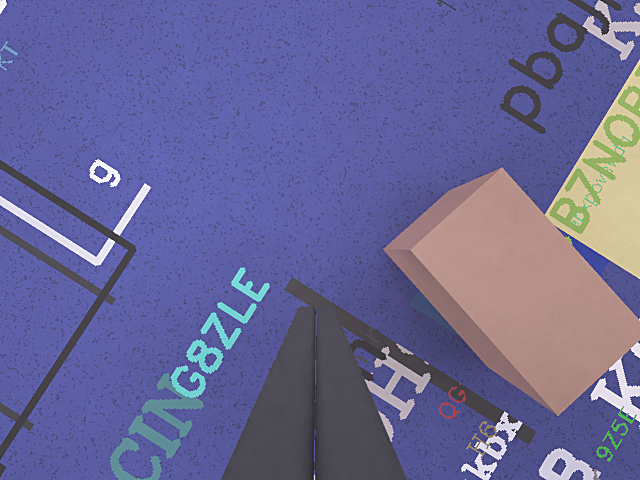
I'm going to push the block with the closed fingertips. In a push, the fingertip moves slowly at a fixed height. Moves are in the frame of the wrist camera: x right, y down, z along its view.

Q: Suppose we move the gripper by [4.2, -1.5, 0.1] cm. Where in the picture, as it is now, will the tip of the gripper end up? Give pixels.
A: [467, 268]

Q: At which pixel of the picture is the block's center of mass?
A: [493, 283]

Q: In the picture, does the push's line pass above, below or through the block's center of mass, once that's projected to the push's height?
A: Above it

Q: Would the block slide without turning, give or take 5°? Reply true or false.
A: false

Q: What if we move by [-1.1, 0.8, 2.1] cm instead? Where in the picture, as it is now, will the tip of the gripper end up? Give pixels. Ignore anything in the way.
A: [285, 333]

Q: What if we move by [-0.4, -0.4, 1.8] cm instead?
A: [304, 299]
